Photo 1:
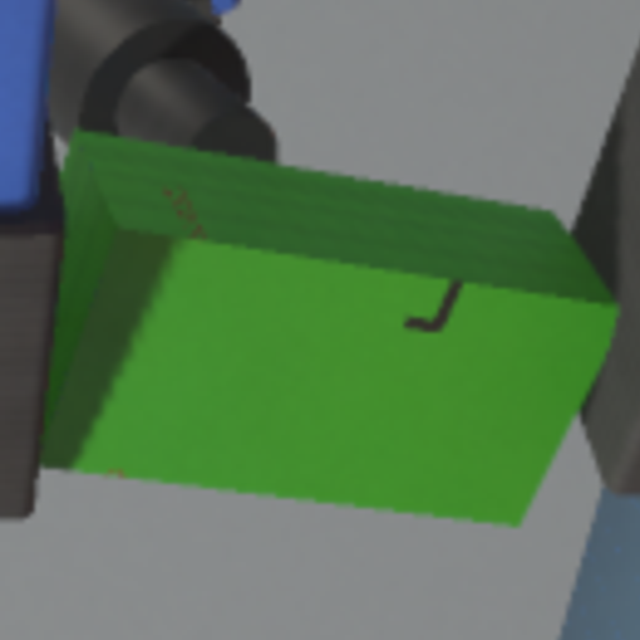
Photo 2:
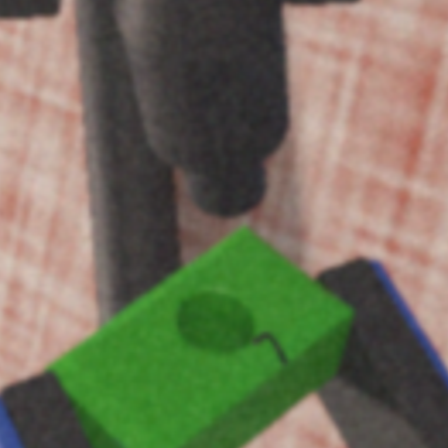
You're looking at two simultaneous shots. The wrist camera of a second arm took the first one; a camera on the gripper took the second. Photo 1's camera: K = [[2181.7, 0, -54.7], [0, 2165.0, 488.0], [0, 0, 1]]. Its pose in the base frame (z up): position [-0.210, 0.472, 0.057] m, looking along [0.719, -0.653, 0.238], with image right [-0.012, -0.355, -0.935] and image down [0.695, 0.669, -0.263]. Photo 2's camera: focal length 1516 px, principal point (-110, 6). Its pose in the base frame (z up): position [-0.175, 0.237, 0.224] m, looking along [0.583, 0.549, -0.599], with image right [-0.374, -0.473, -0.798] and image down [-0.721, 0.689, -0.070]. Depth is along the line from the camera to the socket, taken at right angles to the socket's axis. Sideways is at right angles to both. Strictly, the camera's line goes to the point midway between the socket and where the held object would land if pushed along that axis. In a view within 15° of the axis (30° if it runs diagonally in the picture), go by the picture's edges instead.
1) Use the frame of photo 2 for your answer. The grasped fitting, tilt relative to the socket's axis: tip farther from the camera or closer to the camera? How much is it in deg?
farther, 4.5 degrees
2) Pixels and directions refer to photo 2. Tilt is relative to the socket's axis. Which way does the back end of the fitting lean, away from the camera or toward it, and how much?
Toward the camera, 4.5 degrees.
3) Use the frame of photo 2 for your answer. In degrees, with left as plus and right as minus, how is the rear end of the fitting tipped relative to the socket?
+10.5°
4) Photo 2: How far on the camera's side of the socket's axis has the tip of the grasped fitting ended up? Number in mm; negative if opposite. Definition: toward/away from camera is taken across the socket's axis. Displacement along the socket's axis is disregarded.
-2.8
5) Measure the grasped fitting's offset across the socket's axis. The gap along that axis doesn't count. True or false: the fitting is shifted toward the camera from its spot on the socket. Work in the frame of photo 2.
False
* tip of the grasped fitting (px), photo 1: (229, 165)
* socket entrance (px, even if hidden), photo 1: (294, 268)
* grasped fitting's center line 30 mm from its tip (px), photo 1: (85, 36)
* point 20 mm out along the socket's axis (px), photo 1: (223, 143)
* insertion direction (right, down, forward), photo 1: [0.15, 0.58, -0.80]
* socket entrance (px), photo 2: (214, 320)
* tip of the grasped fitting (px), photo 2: (227, 188)
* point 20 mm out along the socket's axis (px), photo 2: (231, 215)
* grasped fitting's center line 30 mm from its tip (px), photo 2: (200, 7)
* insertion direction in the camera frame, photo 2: [0.05, 0.75, 0.66]
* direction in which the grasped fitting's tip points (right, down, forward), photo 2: [0.24, 0.71, 0.66]
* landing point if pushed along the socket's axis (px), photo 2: (210, 301)
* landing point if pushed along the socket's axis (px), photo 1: (304, 299)
